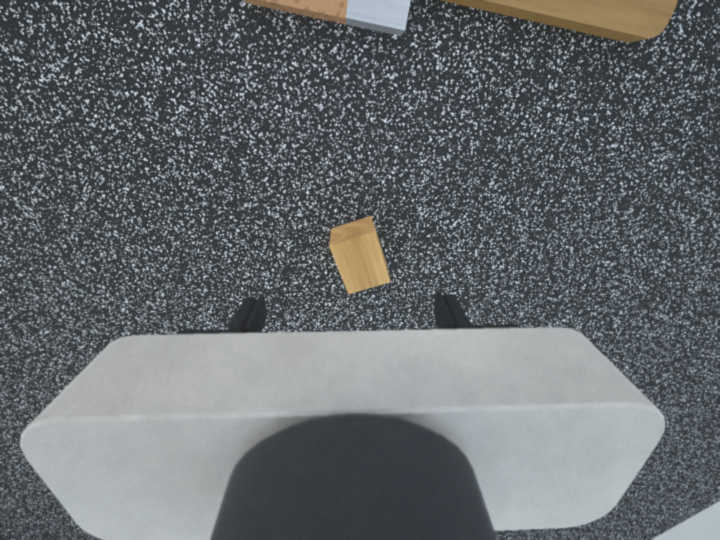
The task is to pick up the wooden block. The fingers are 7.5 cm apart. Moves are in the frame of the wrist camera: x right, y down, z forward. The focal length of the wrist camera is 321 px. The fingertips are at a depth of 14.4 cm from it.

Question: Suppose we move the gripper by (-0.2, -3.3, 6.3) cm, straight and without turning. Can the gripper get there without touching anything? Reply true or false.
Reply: false

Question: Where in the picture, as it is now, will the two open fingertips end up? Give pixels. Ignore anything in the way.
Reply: (291, 243) and (407, 241)

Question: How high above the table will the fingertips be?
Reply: -0.7 cm
